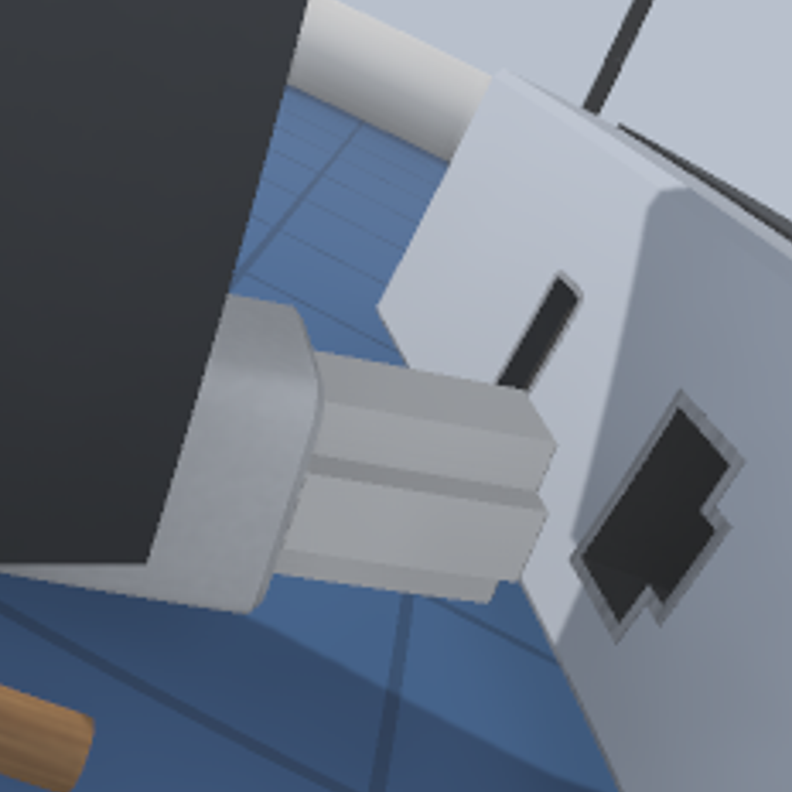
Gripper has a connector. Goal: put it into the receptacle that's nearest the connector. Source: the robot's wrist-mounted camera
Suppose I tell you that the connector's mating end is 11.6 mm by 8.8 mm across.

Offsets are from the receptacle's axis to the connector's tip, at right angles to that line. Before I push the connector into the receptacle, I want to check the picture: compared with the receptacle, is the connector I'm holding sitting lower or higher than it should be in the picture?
lower
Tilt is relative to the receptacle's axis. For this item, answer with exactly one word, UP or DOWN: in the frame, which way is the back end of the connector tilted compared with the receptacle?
DOWN
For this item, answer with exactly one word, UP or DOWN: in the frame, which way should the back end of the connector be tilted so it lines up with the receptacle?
UP
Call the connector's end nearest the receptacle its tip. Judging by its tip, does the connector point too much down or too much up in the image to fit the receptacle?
up
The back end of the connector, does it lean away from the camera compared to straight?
Yes
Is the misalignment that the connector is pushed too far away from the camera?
Yes
